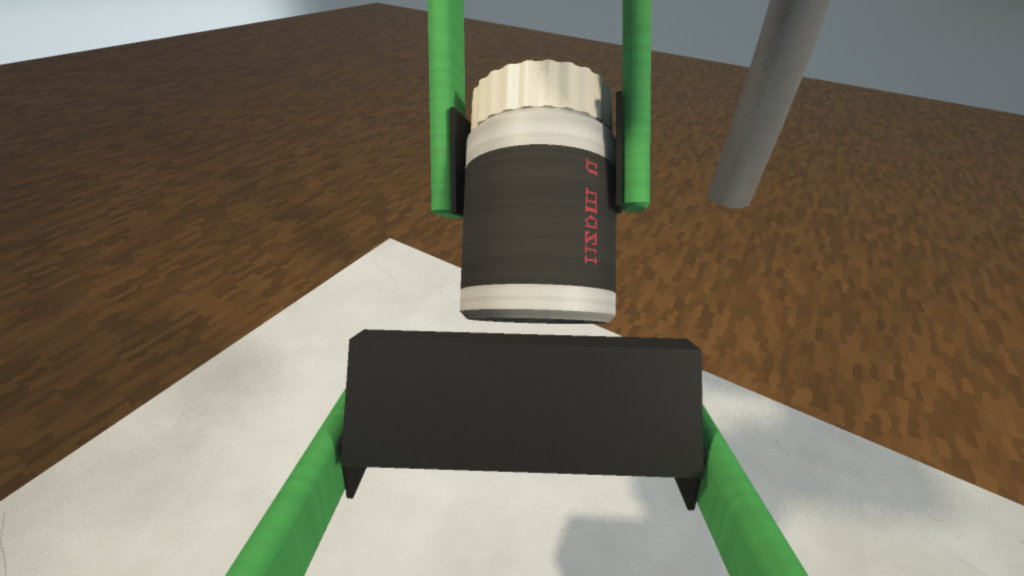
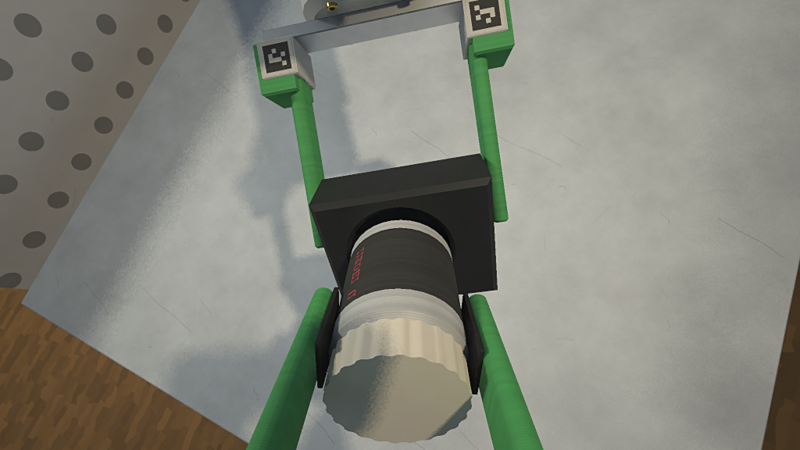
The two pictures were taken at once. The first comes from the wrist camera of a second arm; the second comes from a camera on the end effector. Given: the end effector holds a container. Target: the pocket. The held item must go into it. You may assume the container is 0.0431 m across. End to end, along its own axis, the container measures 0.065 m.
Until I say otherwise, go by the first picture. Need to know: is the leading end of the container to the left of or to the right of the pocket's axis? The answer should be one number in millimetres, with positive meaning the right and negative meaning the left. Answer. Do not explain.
-0.2
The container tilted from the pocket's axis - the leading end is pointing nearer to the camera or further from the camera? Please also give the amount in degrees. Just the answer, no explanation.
0°
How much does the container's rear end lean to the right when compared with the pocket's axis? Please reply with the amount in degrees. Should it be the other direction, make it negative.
0
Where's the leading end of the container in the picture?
[536, 321]
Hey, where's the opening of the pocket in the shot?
[537, 335]
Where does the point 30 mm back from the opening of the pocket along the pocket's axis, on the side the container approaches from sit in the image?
[539, 229]
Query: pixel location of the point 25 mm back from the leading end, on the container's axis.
[538, 233]
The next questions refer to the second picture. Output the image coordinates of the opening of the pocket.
[400, 255]
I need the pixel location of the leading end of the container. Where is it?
[401, 260]
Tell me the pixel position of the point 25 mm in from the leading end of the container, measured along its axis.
[400, 301]
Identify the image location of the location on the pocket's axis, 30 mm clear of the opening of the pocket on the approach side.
[399, 303]
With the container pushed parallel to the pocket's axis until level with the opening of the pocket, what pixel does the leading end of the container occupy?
[401, 255]
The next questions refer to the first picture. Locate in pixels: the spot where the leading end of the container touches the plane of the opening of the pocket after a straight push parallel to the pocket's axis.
[536, 334]
